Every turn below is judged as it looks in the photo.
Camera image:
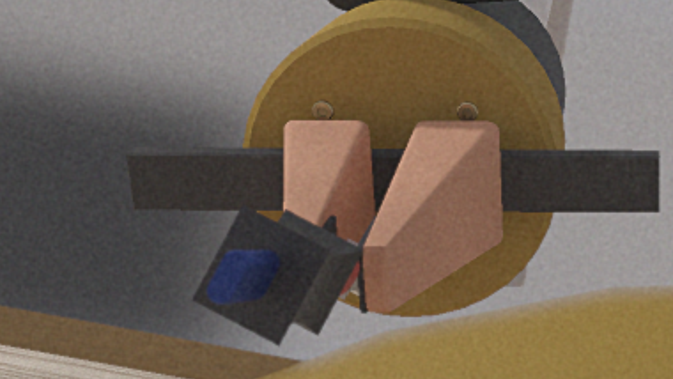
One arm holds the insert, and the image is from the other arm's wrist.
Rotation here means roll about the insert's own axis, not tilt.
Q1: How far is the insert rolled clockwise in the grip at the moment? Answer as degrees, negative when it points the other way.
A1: 27
